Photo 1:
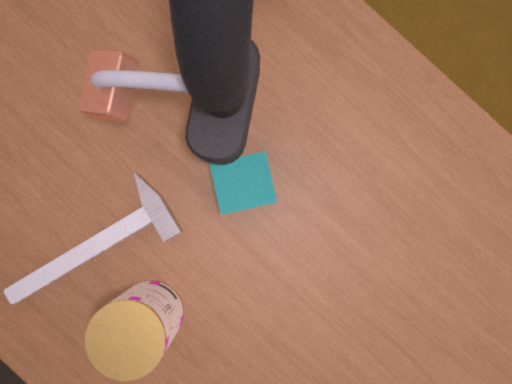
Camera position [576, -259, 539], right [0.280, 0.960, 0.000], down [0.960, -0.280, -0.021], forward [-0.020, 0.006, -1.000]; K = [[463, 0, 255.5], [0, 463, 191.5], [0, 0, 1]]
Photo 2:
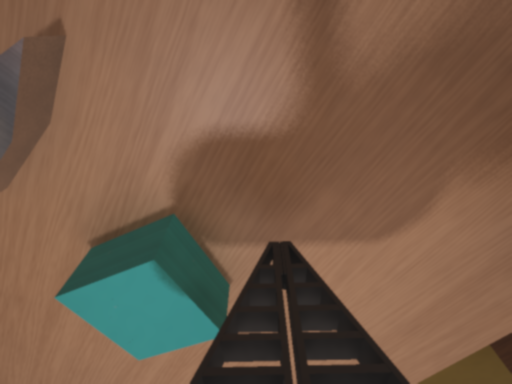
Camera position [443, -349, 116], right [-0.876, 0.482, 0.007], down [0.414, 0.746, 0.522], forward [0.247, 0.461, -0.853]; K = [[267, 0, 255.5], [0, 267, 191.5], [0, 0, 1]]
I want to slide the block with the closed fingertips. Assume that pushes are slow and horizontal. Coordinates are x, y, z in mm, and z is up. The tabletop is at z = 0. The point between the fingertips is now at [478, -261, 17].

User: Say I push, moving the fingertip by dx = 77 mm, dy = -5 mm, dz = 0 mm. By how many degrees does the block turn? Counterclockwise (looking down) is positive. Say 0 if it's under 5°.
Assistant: 0
